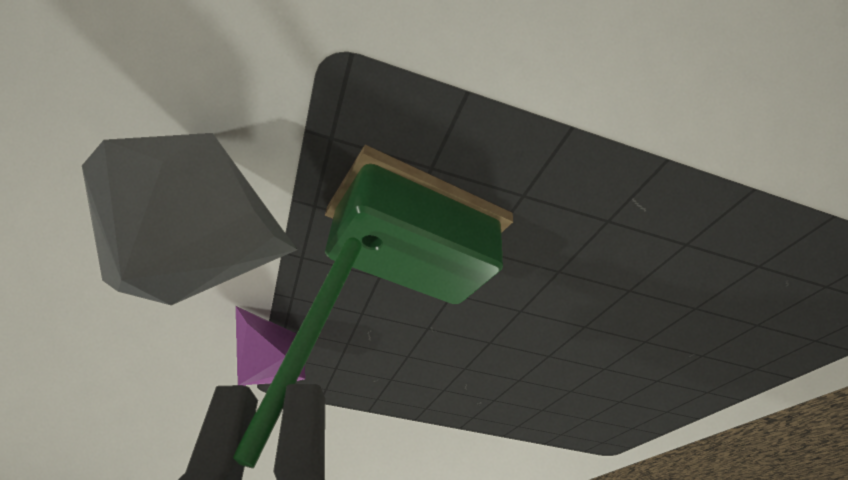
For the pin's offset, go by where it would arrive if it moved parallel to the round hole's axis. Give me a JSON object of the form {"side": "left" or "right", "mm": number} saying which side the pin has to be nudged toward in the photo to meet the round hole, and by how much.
{"side": "right", "mm": 5.0}
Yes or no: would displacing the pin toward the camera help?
No
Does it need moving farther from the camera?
Yes.
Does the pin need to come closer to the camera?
No.
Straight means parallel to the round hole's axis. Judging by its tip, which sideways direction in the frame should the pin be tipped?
Left
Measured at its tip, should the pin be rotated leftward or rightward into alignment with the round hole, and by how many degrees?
Leftward, 12°
